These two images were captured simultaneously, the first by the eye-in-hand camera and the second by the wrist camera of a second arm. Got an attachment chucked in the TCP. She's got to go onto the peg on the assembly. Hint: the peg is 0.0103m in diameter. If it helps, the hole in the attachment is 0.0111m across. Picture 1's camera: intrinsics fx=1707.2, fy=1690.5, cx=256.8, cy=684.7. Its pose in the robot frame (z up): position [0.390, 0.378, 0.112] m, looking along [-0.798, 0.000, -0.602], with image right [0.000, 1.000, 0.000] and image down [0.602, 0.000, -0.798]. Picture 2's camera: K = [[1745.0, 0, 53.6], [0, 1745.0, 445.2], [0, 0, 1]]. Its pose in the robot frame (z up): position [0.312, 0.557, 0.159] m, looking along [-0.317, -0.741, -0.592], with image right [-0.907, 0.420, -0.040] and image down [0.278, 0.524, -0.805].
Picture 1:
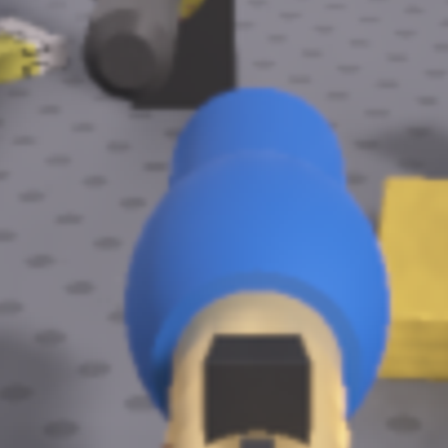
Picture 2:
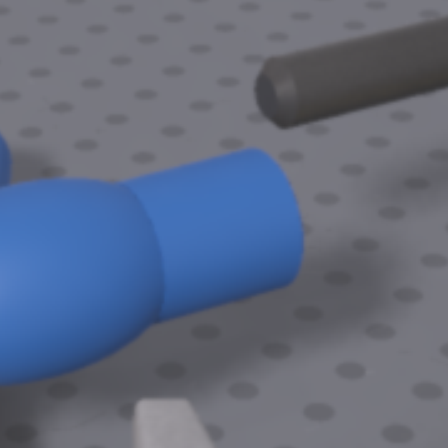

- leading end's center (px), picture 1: [257, 172]
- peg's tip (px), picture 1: [126, 60]
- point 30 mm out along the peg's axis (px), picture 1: [108, 153]
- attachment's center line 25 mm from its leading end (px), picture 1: [257, 261]
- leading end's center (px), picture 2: [267, 218]
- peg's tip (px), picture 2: [265, 96]
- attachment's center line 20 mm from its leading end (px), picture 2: [135, 253]
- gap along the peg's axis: 8 mm
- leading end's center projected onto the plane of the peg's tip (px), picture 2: [317, 204]
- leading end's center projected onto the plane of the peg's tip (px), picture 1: [257, 148]
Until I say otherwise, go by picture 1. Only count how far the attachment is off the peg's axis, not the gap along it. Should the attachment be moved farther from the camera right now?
No
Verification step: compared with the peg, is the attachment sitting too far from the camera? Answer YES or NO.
YES
